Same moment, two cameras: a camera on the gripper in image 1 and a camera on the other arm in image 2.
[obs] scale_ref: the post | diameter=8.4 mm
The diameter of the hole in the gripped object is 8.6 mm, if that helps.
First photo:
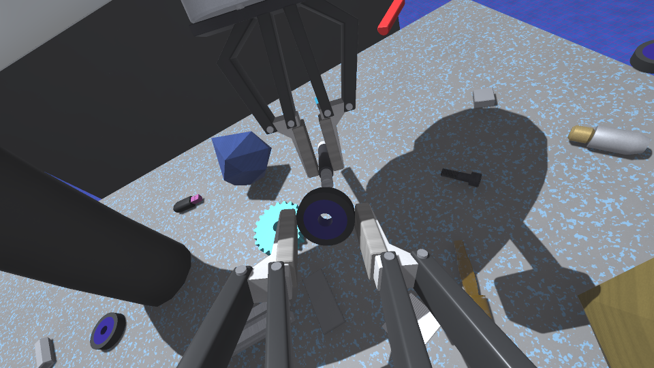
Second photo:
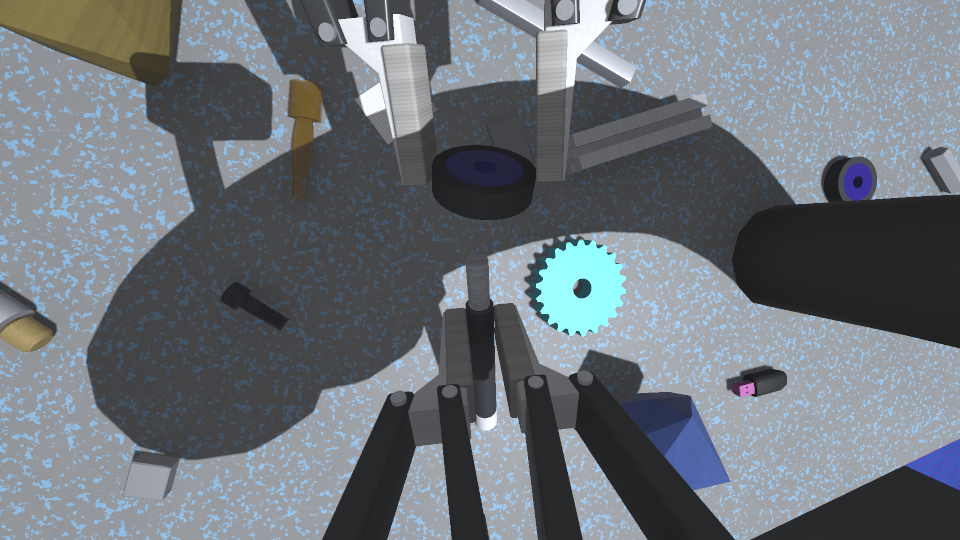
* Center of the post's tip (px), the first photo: (327,184)
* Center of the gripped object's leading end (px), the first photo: (326,212)
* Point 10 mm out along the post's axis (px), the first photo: (327,190)
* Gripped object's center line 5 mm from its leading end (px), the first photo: (326,216)
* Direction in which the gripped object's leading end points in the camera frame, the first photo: [0.10, -0.33, 0.94]
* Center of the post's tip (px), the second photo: (476,260)
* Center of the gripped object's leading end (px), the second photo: (482,193)
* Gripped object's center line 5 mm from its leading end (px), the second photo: (483,180)
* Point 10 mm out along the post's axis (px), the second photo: (475,236)
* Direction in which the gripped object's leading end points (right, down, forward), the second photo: [-0.09, 0.75, 0.65]
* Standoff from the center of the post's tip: 22 mm
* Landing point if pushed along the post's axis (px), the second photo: (484,246)
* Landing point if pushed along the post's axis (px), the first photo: (325,197)
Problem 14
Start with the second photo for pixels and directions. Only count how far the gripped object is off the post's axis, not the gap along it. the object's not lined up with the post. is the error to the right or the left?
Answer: to the right
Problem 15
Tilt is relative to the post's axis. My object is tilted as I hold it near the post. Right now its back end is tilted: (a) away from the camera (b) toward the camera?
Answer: b
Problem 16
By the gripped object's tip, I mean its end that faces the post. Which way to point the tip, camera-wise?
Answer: Toward the camera.
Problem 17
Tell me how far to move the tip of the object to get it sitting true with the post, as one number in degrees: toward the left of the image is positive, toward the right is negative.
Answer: -7°
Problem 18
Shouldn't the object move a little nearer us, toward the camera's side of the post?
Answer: Yes
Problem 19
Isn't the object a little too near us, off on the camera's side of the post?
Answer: No
